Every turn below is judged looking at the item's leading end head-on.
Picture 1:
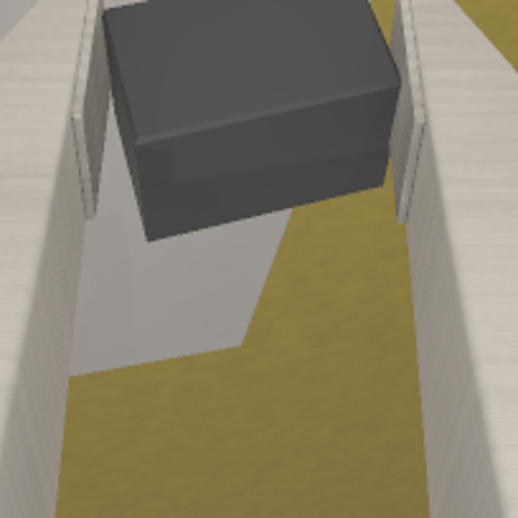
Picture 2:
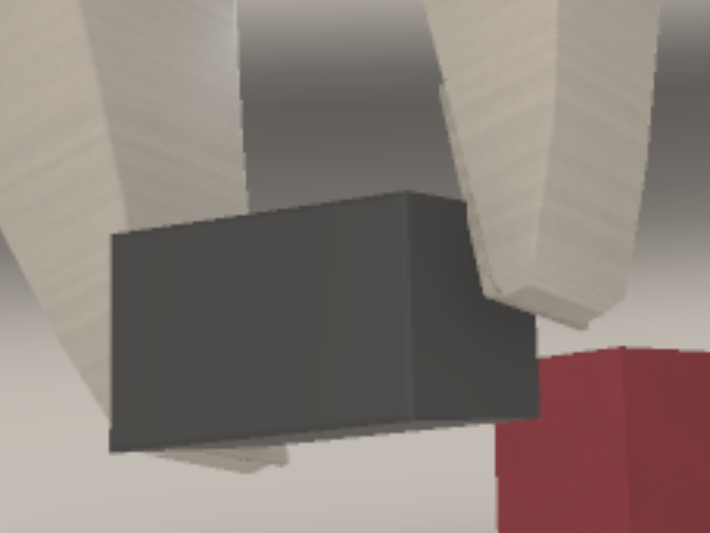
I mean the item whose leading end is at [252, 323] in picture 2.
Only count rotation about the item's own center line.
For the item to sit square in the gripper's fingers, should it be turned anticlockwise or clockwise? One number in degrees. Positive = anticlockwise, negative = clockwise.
16
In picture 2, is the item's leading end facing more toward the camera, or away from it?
Toward
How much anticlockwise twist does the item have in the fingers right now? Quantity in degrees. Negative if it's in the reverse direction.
-16
